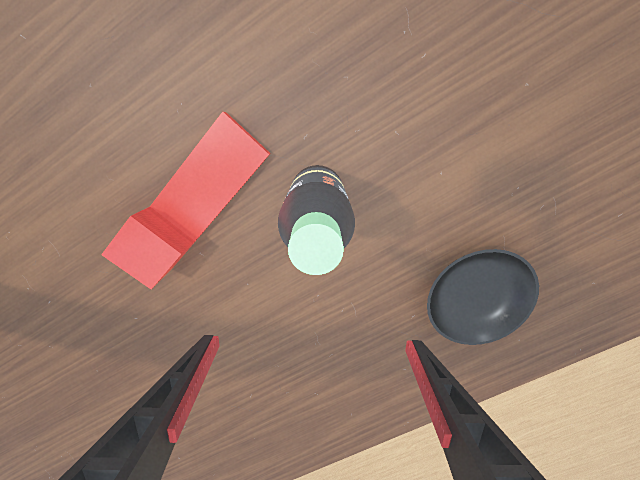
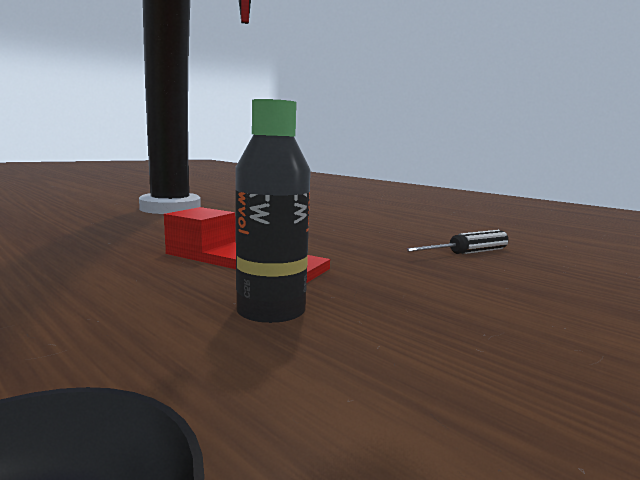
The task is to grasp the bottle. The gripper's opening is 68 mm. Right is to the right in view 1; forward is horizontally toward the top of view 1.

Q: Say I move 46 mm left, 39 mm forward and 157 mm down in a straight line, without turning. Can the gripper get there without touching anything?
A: No.
